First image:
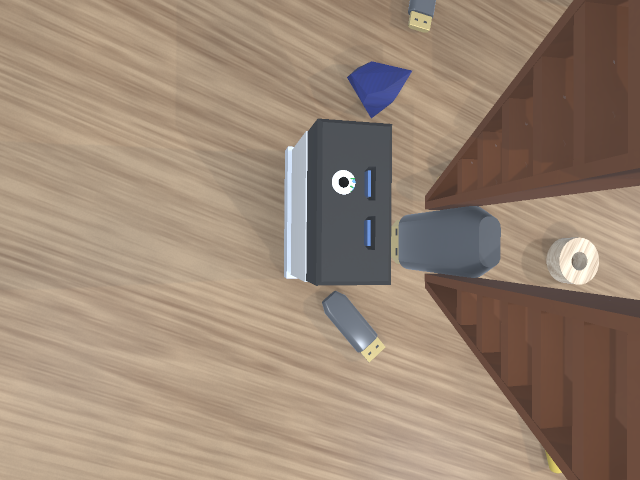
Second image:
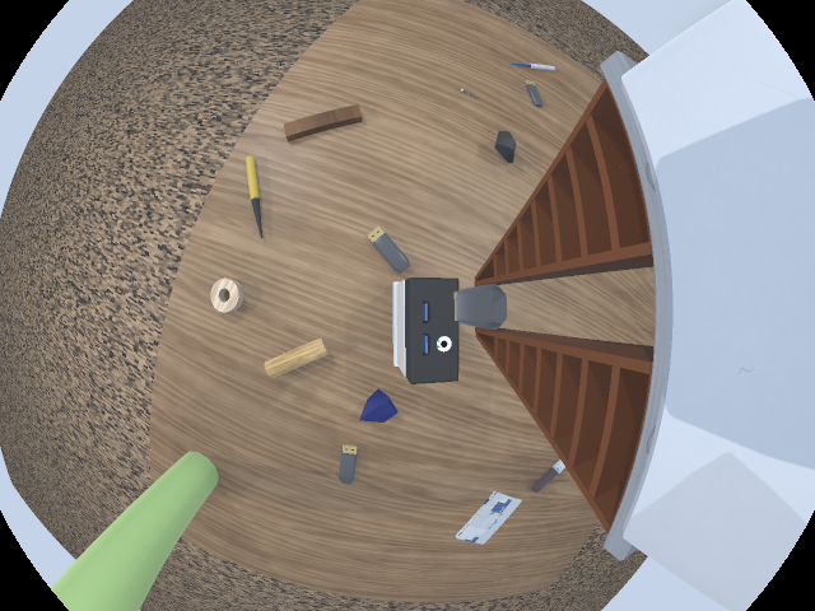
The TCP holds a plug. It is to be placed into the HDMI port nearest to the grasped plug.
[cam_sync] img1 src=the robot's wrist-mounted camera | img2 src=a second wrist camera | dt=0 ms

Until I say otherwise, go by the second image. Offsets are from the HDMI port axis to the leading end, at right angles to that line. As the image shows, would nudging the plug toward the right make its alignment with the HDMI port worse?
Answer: Yes

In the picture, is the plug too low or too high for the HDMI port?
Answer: It's too high in the picture.

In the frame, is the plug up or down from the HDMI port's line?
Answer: It's up from the line in the frame.

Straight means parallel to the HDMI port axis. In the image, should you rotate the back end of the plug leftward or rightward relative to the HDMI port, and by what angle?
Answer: Rightward, 2.0°
